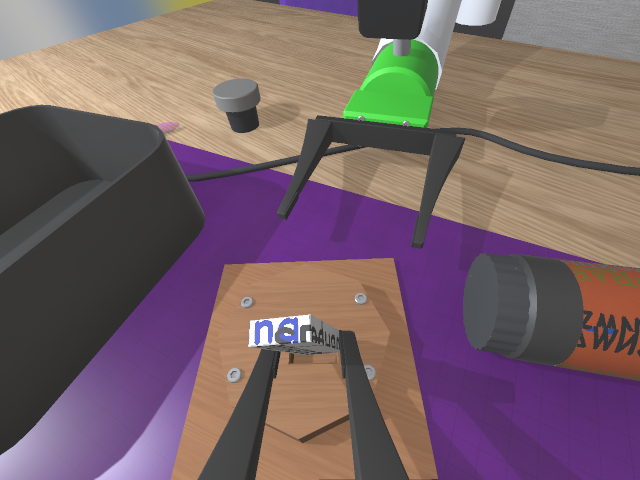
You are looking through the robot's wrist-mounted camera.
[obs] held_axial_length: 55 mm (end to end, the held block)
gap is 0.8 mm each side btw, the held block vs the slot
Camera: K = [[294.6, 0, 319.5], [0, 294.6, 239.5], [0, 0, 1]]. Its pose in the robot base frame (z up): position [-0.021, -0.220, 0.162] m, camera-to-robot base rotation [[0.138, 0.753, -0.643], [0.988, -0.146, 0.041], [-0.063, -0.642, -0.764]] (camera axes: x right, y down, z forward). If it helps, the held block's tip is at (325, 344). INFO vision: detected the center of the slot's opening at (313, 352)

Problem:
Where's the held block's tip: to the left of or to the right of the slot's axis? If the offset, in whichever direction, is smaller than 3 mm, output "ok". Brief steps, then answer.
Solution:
Tip at (325, 344), slot at (313, 352)
Gap along the axis ≈ 5.8 mm
Pushed straight in, it lands at (325, 348)
Its miss has a component of 12.5 px to the right
Scale that way ≈ 2.07 px/mm
Offset = 12.5 / 2.07 = 6.0 mm
Answer: Right
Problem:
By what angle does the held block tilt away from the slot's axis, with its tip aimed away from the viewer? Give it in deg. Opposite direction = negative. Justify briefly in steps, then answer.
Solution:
Tip at (325, 344)
50 mm back along its center line: (284, 332)
If it were straight, that would be at (317, 290)
The difference has a component of 30.8 px toward the viewer
At about 2.75 px/mm, that's 30.8 / 2.75 = 11.2 mm
Its rear end leans asin(11.2 / 50) = 13° that way, so its tip points away from the viewer
Answer: 13
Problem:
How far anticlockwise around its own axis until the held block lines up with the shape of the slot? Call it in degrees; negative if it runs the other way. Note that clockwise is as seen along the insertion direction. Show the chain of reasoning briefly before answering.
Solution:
Across its tip, its midline runs from (324, 336) to (325, 352)
Matched to the slot, that would run from (324, 336) to (325, 352)
So it's rolled about 0°
Answer: 0
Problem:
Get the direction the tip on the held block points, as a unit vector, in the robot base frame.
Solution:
[-0.23, 0.25, -0.94]
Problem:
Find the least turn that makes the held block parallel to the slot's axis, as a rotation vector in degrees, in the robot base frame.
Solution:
[-15, -14, 0]
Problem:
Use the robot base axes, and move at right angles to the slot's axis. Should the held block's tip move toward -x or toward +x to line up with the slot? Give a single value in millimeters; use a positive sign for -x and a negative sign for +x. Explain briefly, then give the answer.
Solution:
Move to the right ≈ -6.0 mm, along [-0.04, 1.00, 0.00]
Move away from the viewer ≈ -0.4 mm, along [-1.00, -0.04, 0.00]
x: -6.0 × -0.04 + -0.4 × -1.0 = 0.6 mm
Answer: -0.6
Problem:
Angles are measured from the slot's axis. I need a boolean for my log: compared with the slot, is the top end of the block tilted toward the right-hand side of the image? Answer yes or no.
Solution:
no
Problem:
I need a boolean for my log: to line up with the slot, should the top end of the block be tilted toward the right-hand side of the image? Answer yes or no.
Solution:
yes
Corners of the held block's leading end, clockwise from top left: (304, 338), (344, 334), (346, 351), (305, 354)
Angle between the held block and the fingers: 46°
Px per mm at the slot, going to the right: 2.1
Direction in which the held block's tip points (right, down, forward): [0.27, 0.39, 0.88]
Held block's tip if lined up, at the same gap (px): (312, 347)
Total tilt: 20°
